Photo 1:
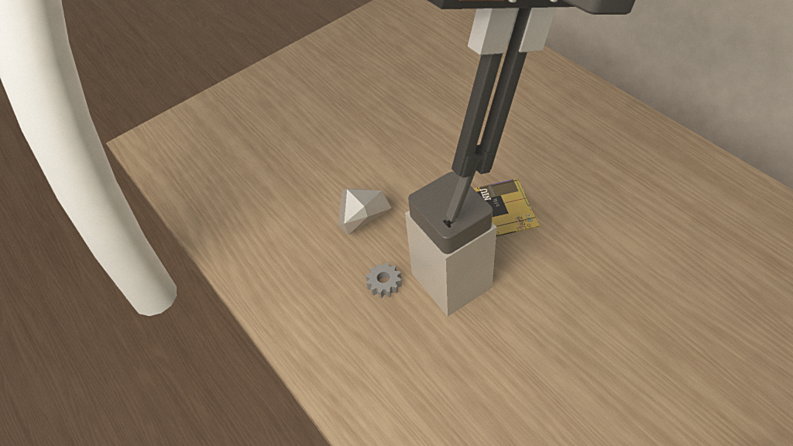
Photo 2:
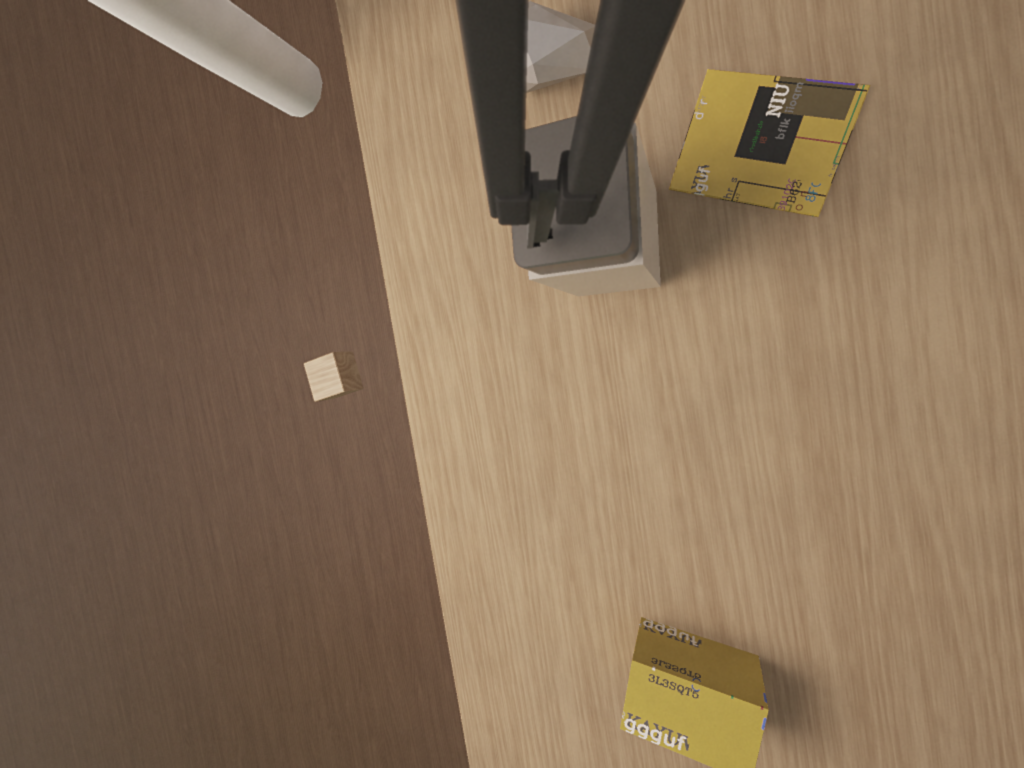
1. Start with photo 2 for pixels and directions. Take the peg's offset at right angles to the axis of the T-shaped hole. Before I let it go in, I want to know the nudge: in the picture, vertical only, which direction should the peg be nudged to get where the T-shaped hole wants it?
Up
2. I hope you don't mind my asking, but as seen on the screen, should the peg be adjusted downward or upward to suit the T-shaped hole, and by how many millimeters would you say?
Upward, 2.9 mm
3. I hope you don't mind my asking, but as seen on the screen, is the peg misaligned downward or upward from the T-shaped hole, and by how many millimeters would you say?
Downward, 2.9 mm
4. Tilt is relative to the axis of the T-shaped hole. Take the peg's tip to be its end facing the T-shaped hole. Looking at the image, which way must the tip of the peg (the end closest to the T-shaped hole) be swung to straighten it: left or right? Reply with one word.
right
